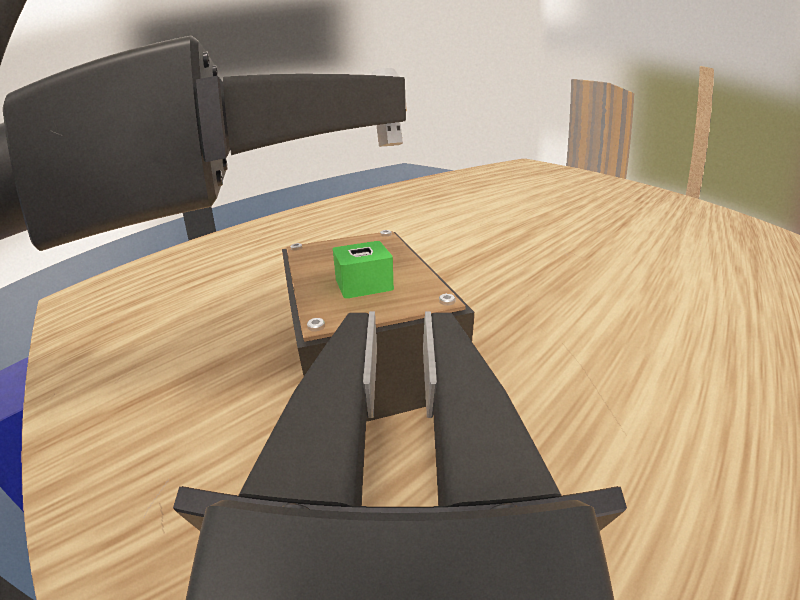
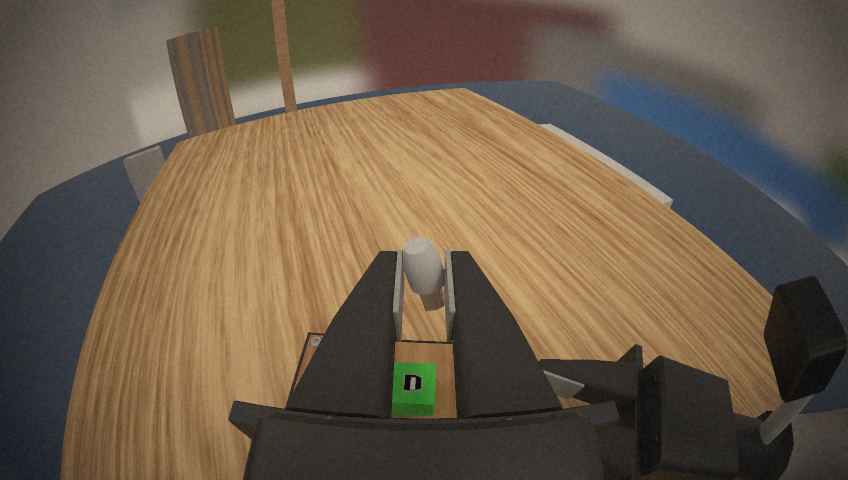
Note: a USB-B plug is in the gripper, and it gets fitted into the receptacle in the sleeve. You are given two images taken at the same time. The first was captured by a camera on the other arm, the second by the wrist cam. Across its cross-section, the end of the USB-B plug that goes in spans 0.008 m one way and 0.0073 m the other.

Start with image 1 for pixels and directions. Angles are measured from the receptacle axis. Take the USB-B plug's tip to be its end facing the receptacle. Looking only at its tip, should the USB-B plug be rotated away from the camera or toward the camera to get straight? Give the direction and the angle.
Away from the camera, 12.8°

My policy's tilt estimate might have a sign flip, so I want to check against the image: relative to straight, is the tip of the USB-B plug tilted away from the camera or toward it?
The tip is tilted toward the camera.

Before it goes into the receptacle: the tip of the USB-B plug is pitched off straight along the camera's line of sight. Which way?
Toward the lens

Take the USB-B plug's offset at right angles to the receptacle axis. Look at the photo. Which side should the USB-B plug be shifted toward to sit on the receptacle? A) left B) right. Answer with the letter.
A

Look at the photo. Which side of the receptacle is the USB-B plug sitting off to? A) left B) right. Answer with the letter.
B

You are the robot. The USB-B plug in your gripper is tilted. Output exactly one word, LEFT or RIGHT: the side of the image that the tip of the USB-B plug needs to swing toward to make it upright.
LEFT

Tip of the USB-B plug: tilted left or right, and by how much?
Right by 4.2°

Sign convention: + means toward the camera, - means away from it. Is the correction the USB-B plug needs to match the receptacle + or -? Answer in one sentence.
The correction is -.

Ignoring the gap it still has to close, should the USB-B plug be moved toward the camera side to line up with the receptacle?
No
